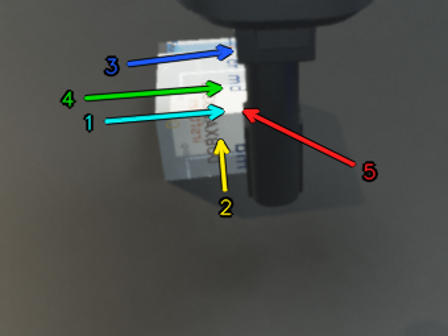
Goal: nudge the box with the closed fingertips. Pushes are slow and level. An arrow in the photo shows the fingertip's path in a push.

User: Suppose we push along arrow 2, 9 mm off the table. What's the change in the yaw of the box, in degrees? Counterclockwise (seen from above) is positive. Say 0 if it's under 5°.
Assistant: 0
